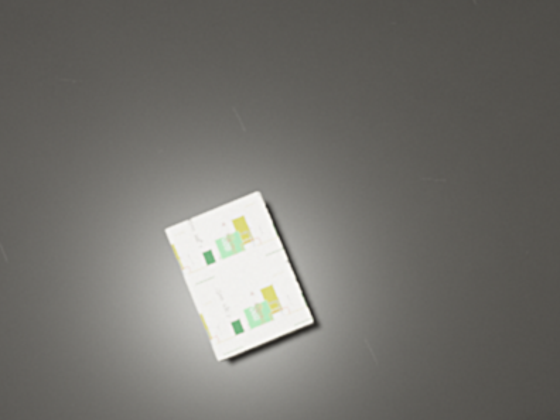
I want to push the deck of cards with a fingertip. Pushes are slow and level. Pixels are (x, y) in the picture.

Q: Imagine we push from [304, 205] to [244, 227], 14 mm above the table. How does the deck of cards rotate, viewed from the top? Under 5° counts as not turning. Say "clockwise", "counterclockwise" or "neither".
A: counterclockwise
